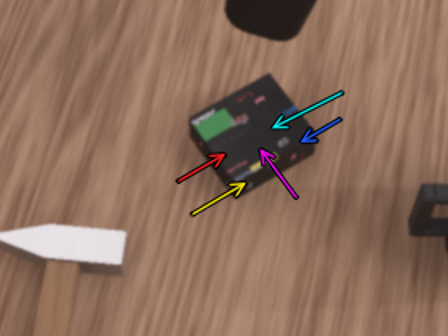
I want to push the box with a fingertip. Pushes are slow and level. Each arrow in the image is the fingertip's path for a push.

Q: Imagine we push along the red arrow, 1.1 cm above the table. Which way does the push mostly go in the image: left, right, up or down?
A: right

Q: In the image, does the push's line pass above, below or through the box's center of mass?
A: Through it

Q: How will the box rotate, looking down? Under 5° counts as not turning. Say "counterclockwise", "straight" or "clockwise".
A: straight
